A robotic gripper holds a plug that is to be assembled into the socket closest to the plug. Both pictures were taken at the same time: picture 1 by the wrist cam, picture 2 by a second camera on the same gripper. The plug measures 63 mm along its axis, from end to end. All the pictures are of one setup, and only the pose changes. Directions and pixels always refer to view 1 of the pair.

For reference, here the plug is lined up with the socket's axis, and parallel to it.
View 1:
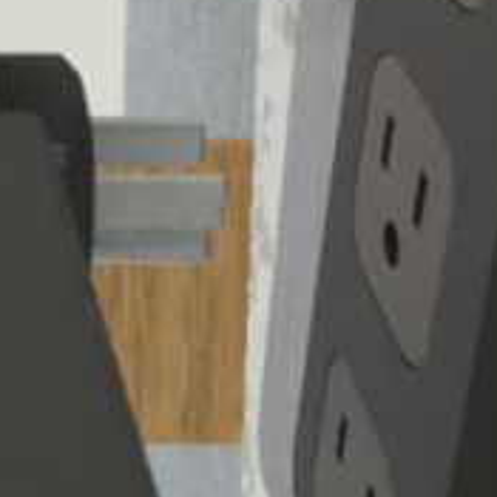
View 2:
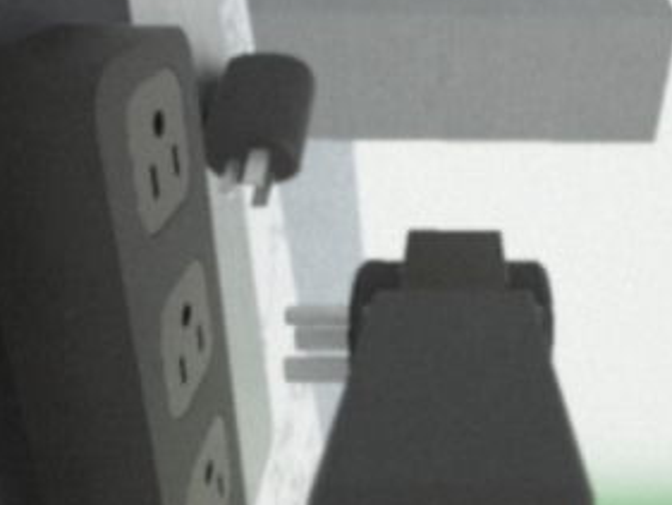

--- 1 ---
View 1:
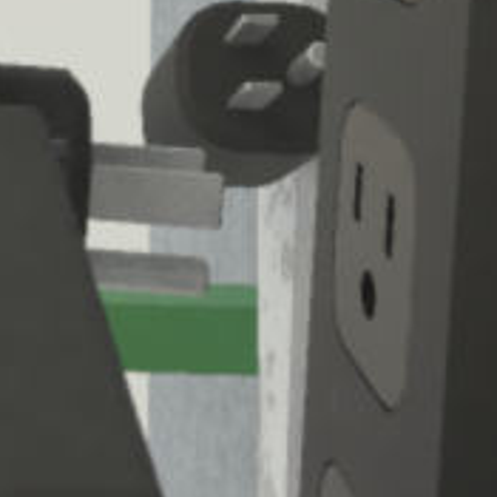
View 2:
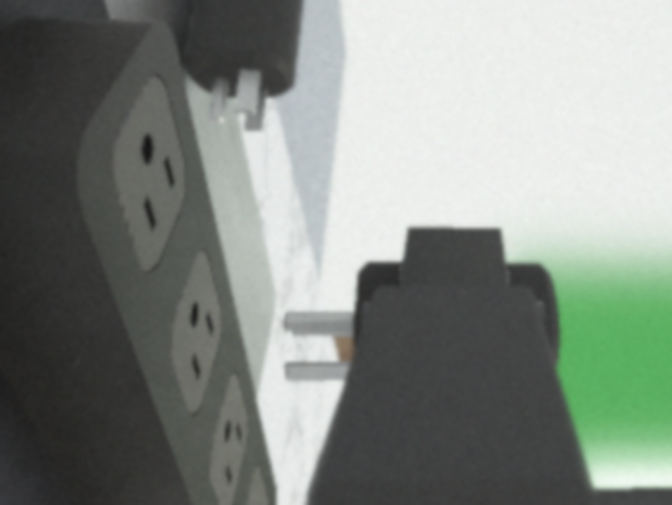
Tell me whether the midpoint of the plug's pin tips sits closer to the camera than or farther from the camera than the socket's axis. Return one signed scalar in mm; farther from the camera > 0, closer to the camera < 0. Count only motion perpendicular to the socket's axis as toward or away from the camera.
-1
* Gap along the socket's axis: 20 mm

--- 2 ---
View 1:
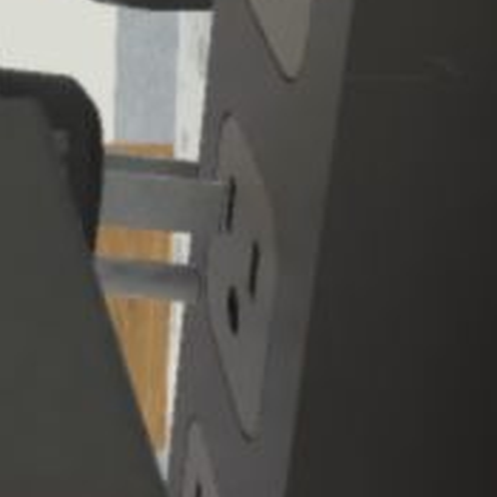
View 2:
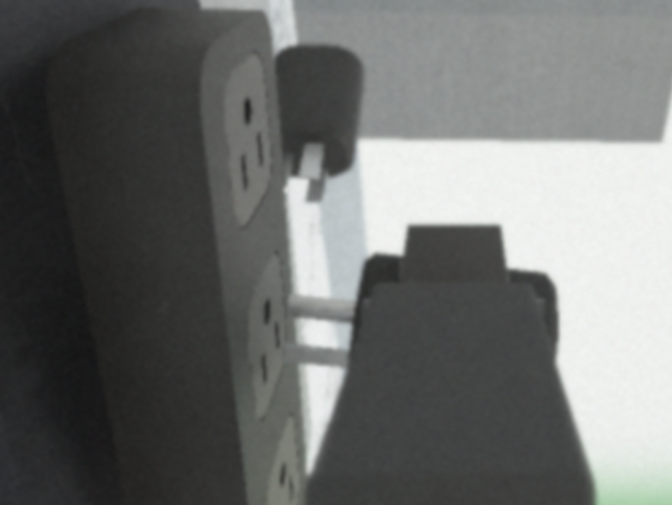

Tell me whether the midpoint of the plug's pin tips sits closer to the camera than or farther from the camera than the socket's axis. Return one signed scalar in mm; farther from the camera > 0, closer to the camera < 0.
5
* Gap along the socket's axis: 3 mm

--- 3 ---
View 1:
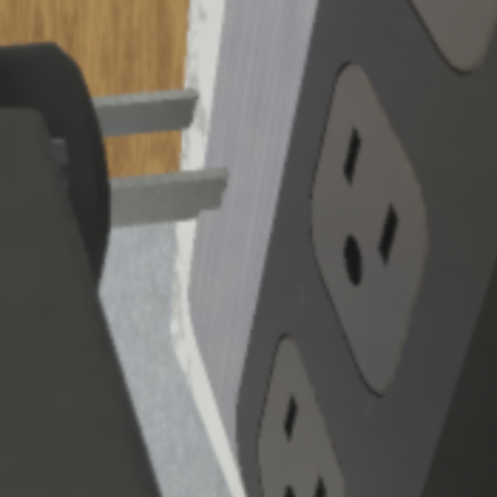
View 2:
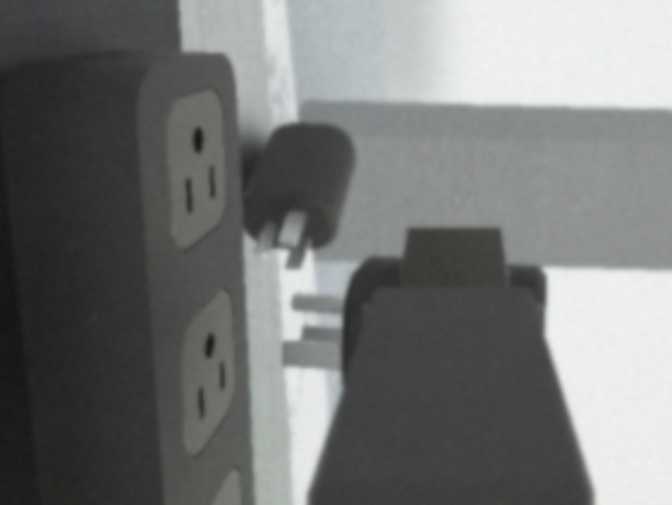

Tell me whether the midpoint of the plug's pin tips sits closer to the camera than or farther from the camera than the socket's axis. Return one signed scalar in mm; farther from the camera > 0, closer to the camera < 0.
14
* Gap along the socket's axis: 15 mm
